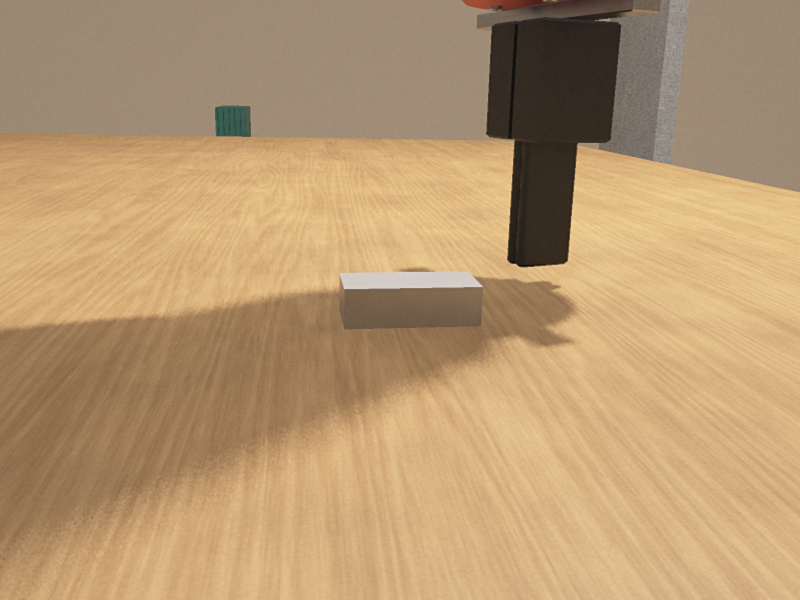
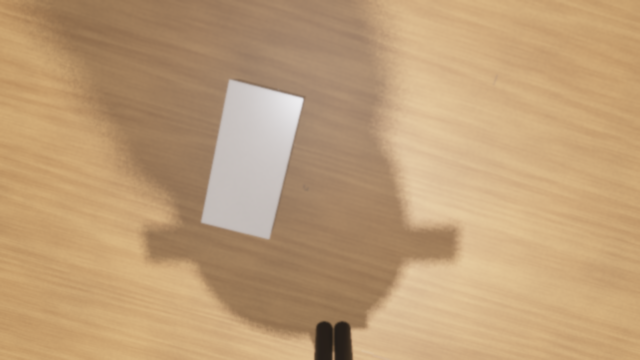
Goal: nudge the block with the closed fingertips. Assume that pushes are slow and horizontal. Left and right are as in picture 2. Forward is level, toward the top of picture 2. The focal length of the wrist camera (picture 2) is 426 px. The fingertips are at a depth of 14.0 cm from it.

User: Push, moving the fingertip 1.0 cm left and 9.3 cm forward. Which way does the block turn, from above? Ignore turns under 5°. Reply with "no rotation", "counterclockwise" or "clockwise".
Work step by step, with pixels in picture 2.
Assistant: The push goes from (333, 348) to (298, 52).
In picture 2, it goes mostly up.
The center of mass is at (254, 158).
The push's line passes right of the center of mass.
Pushing up, right of the center of mass, turns it counterclockwise.
Answer: counterclockwise
